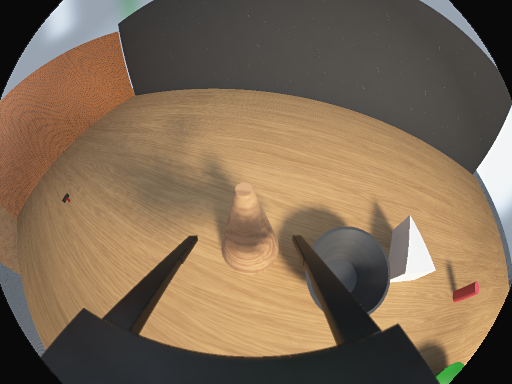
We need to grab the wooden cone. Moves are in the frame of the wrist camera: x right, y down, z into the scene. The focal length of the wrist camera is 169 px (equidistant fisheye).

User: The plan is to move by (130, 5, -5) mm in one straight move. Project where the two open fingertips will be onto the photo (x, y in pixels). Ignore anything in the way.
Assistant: (345, 241) and (402, 231)

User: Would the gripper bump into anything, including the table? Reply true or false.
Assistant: true

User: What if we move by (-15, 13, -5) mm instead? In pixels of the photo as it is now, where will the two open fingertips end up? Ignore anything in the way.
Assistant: (182, 251) and (275, 254)

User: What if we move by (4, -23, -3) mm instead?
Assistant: (200, 212) and (298, 211)

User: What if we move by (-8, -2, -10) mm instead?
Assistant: (185, 238) and (285, 239)

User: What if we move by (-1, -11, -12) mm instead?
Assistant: (190, 228) and (294, 228)

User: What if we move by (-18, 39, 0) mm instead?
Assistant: (184, 274) and (270, 278)

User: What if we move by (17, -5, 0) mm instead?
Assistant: (216, 232) and (311, 230)
